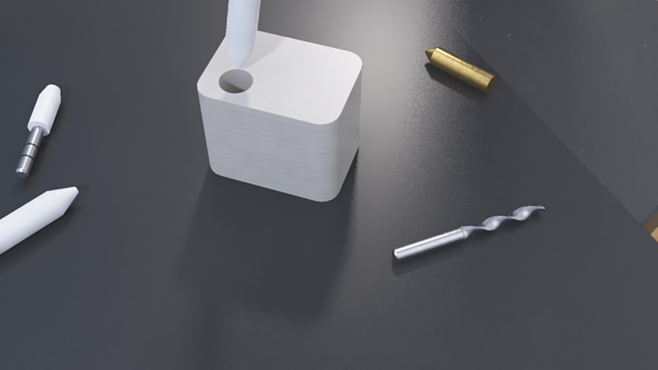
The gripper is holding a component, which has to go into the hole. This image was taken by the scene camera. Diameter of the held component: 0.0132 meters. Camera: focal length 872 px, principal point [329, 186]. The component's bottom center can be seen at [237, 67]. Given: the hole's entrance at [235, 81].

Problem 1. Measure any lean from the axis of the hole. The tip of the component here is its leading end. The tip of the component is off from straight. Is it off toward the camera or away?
toward
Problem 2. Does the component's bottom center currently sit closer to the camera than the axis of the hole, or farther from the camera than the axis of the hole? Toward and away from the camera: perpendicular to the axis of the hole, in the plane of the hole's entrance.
Farther
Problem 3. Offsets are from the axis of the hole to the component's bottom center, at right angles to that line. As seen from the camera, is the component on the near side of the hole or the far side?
far
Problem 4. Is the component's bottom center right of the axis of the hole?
Yes
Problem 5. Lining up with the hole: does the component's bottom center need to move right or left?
Left
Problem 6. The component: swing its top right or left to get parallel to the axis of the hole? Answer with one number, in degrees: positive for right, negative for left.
-10
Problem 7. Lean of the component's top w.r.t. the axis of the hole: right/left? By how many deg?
Right, 10°
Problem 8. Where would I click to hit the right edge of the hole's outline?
[253, 79]
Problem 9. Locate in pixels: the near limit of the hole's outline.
[237, 93]
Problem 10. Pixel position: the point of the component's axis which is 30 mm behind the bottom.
[243, 10]
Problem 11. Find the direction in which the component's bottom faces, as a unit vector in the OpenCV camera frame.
[-0.16, 0.70, 0.69]
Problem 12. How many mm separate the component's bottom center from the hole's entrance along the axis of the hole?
4.3 mm
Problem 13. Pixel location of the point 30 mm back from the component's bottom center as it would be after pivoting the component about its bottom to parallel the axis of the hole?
[231, 14]
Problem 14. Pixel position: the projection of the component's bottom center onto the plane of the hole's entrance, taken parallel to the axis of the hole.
[238, 74]
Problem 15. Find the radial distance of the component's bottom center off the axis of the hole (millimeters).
4.7 mm
